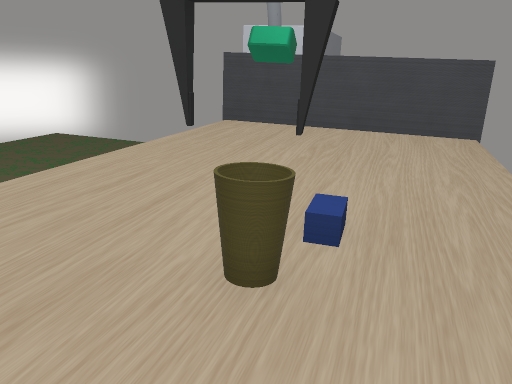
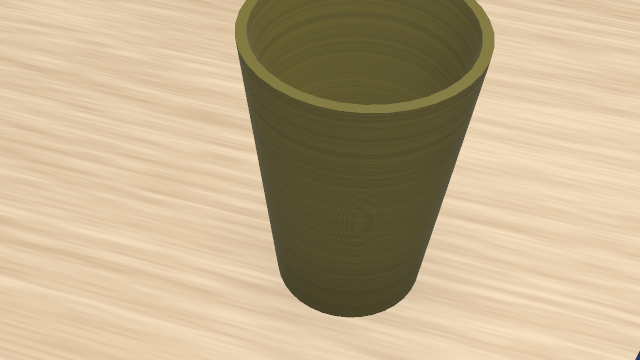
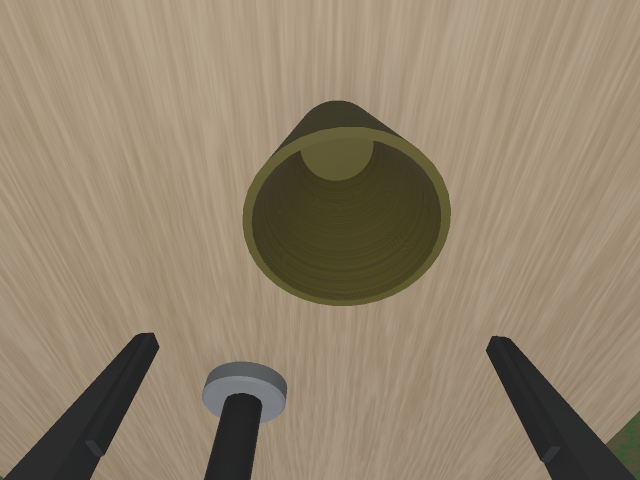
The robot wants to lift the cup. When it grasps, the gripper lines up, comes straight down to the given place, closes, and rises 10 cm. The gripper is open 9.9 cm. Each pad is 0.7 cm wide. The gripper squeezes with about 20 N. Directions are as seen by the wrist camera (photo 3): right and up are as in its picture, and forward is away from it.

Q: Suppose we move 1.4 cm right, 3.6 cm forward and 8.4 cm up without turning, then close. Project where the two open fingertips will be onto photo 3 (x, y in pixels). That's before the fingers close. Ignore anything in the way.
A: [236, 108] and [477, 109]

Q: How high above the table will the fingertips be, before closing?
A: 7.3 cm

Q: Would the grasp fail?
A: Yes

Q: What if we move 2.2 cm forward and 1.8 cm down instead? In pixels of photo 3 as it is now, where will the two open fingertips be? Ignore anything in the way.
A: [187, 369] and [457, 372]

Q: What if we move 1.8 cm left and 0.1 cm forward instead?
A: [101, 337] and [427, 341]
